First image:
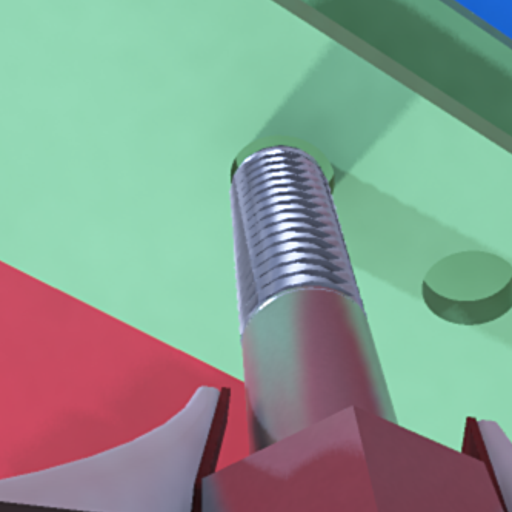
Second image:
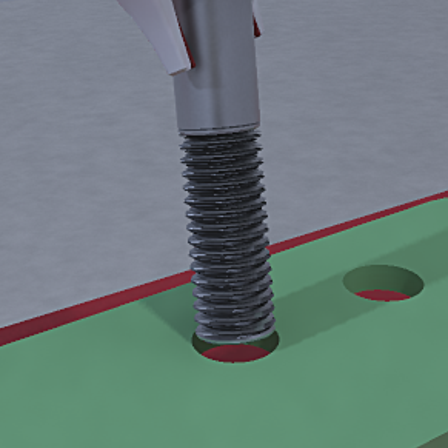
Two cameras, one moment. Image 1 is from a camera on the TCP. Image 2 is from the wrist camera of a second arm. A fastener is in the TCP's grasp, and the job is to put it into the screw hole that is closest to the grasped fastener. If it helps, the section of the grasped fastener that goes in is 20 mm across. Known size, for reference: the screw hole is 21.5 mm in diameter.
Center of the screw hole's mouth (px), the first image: (282, 180)
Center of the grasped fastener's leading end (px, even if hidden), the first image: (278, 187)
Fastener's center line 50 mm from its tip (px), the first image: (306, 341)
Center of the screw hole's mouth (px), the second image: (235, 339)
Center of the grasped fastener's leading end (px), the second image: (235, 332)
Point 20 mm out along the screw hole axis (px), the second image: (233, 265)
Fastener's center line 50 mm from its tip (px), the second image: (219, 126)
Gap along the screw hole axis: 2.2 mm
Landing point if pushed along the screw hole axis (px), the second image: (236, 340)
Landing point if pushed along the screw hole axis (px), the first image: (279, 181)
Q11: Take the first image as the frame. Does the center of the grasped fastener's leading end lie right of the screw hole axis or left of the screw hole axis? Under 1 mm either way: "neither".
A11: neither
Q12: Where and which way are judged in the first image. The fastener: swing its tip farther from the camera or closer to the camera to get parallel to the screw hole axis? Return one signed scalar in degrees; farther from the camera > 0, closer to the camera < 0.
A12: -9
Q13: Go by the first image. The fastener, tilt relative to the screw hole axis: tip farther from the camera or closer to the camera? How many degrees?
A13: Farther, 9 deg
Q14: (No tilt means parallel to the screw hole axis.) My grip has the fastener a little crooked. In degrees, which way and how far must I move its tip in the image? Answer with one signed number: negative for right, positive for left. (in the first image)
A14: -9°
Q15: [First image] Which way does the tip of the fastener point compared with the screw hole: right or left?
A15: Left
